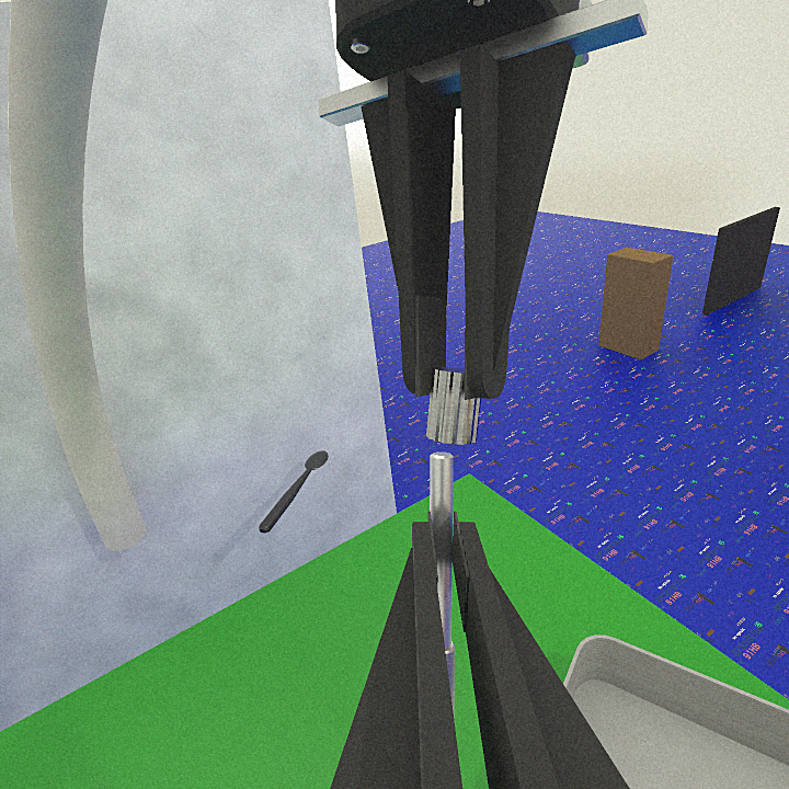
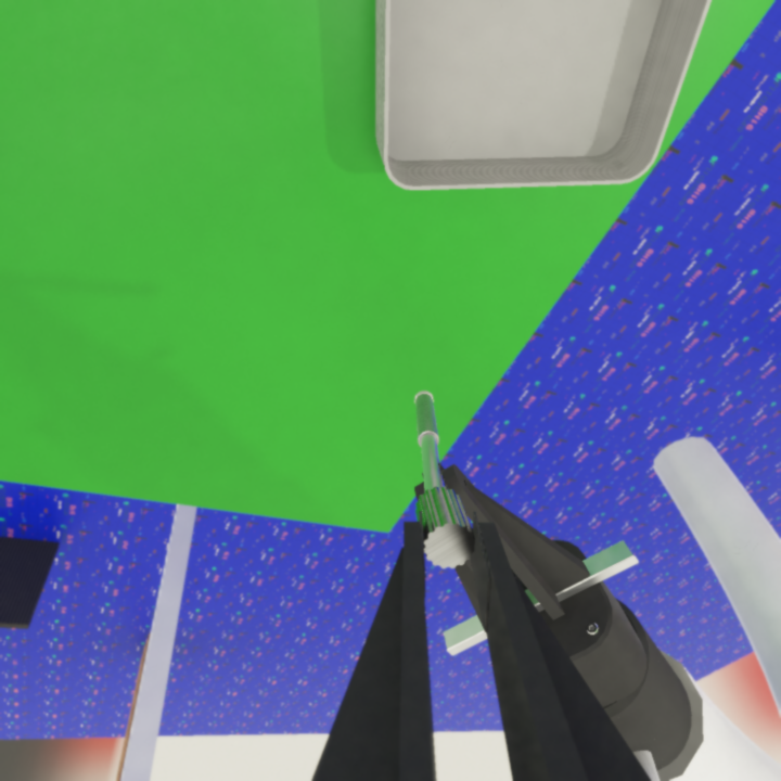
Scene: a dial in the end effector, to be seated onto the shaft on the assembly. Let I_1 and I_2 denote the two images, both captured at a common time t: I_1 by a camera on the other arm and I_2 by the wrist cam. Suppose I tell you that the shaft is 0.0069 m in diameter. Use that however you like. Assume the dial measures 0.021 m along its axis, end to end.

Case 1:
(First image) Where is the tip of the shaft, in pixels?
[441, 453]

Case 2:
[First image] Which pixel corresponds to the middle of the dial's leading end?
[451, 438]

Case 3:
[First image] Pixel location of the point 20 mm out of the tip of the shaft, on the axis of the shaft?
[442, 386]

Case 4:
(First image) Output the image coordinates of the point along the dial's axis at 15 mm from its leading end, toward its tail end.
[456, 389]

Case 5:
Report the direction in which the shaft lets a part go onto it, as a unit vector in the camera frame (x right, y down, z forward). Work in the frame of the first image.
[0.00, 1.00, 0.10]

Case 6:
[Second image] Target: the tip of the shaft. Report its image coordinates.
[436, 515]

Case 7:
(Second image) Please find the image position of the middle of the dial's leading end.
[438, 507]

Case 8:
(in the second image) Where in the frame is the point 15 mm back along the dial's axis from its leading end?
[446, 534]

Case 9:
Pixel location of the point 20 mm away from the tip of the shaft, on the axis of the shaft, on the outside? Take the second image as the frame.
[441, 553]

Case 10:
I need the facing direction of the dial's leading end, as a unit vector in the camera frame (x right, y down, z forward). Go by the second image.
[-0.07, -0.33, 0.94]

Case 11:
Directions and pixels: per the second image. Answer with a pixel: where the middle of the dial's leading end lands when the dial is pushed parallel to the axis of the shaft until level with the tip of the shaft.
[437, 500]

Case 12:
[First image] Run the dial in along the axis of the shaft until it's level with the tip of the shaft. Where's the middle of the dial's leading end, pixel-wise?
[451, 450]

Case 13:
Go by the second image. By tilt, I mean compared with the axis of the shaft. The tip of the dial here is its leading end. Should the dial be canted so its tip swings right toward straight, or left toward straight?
Right

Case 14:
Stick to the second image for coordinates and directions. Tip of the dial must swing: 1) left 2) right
2

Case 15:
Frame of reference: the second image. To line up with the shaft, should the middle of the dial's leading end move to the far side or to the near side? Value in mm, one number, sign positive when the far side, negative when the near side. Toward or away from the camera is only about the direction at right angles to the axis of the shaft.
5.7

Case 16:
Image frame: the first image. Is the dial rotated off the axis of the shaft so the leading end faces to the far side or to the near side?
far side

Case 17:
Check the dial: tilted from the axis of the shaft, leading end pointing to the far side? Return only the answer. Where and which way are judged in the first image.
yes
